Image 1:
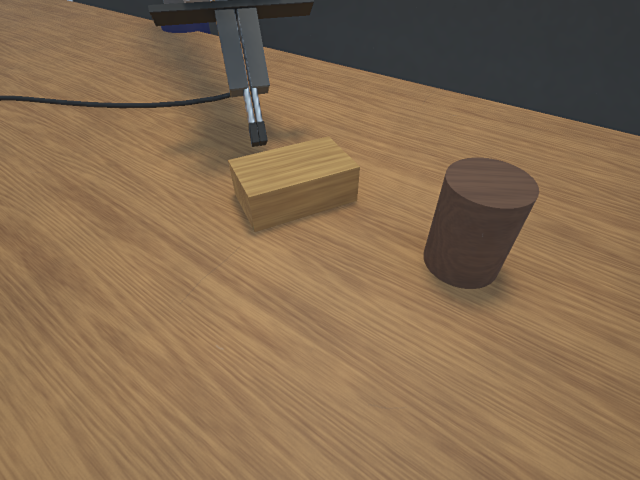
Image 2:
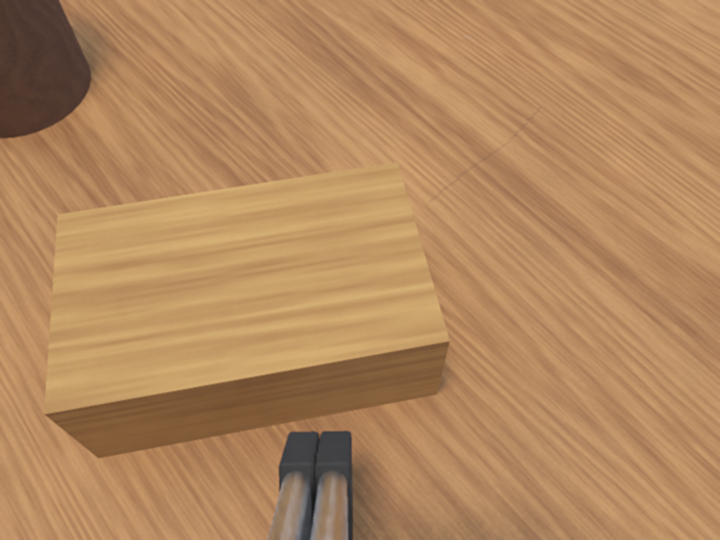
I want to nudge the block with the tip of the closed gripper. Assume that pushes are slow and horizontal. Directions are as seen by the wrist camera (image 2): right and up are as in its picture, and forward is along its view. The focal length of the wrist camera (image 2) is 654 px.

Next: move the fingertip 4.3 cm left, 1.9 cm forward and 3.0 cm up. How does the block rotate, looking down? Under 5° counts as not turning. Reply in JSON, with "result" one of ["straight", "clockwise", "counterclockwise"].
{"result": "clockwise"}
